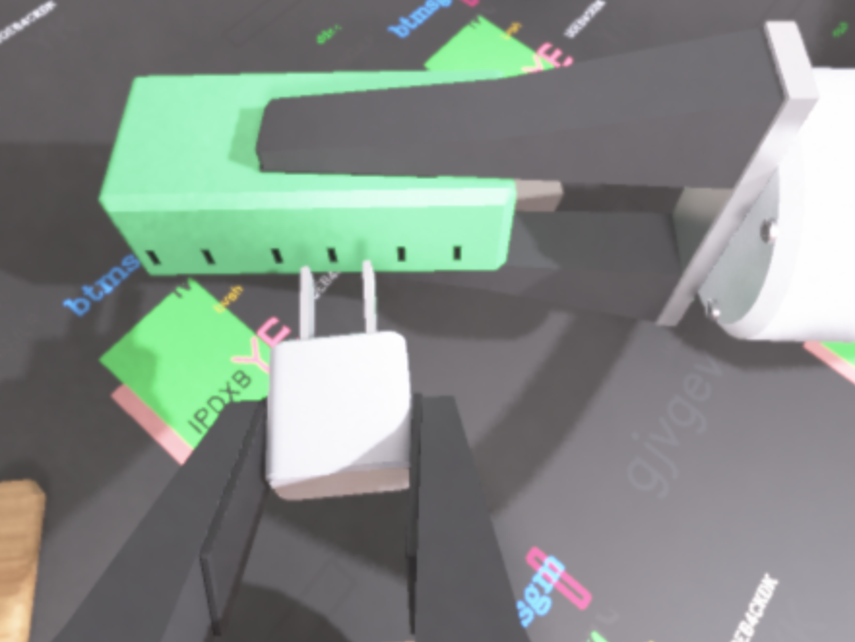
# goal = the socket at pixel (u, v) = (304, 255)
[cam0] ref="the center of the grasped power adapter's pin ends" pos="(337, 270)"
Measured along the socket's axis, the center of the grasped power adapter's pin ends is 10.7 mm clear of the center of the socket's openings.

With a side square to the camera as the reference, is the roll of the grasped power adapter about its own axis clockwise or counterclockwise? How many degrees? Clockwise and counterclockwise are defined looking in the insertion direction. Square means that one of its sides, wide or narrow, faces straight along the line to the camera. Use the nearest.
Counterclockwise, 7.1°
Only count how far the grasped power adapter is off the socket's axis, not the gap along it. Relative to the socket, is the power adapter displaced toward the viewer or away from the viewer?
Toward the viewer
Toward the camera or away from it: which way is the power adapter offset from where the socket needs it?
Toward
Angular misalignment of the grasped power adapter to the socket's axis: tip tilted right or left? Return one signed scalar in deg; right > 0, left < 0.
-4.4
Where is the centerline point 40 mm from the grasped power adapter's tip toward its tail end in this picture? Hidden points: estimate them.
(343, 465)
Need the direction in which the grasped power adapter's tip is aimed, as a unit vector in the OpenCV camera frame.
[-0.08, -0.83, 0.56]
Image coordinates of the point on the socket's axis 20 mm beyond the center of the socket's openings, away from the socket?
(297, 335)
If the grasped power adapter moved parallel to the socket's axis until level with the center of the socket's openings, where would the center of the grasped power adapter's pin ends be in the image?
(340, 227)
